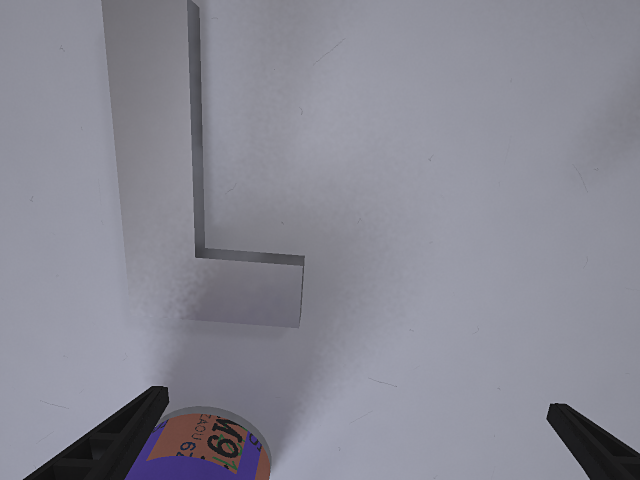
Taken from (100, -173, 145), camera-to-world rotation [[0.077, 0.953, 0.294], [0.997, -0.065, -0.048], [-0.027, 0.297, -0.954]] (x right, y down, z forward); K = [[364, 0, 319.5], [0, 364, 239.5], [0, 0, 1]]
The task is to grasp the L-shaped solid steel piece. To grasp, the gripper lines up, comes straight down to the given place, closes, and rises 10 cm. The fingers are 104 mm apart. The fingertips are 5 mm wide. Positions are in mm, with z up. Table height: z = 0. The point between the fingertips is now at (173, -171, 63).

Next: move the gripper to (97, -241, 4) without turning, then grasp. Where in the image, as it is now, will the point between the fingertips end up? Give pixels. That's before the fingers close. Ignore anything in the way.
(150, 132)

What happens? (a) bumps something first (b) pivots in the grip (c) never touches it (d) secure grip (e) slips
d

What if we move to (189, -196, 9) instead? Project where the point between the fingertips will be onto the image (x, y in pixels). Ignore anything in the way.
(292, 347)

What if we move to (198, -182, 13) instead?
(325, 367)

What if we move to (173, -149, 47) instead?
(423, 363)
